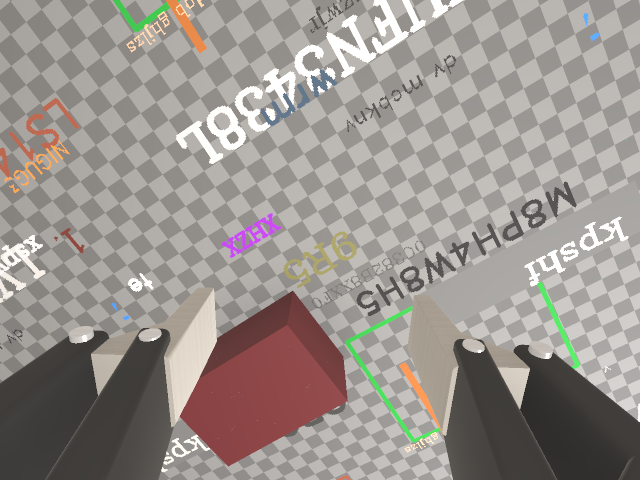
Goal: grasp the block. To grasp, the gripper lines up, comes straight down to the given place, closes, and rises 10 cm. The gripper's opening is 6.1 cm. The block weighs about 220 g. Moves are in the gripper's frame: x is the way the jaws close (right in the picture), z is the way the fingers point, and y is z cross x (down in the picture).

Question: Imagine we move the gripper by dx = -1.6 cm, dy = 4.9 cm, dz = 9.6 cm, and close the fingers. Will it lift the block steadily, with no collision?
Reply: No

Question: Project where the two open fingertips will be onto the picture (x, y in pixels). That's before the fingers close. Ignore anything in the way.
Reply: (235, 308) and (336, 311)

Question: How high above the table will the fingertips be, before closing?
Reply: 2.5 cm

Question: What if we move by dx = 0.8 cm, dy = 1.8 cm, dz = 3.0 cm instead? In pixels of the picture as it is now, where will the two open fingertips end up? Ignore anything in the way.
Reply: (258, 320) and (408, 325)

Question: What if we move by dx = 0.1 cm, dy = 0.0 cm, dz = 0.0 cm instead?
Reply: (220, 315) and (415, 322)

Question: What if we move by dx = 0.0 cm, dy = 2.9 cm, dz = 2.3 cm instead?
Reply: (234, 353) and (388, 358)

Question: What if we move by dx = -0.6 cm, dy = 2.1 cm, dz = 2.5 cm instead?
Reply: (219, 330) and (374, 335)
